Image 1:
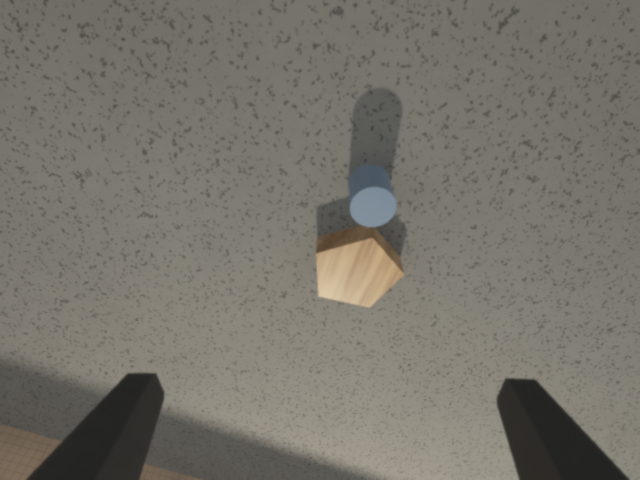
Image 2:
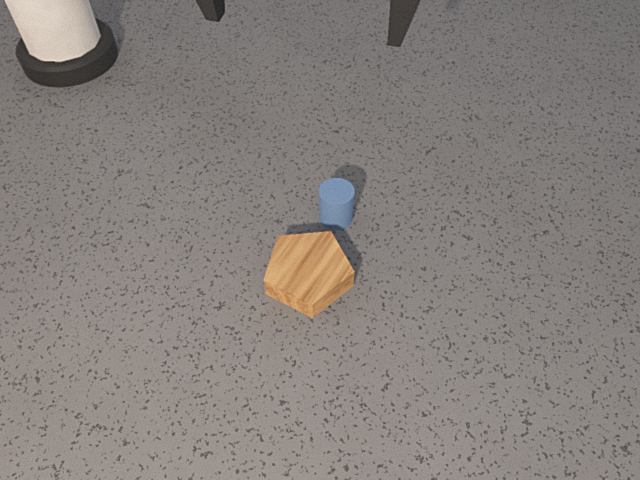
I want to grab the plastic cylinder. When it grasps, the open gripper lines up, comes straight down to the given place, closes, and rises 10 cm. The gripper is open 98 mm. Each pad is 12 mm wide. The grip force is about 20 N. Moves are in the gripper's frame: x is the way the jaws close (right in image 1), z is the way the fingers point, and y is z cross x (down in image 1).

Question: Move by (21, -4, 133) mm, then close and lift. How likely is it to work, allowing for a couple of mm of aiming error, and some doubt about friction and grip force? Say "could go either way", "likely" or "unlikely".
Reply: could go either way

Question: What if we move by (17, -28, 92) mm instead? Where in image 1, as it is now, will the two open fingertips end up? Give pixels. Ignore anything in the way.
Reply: (256, 163) and (480, 163)

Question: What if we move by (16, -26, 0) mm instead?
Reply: (199, 323) and (595, 328)
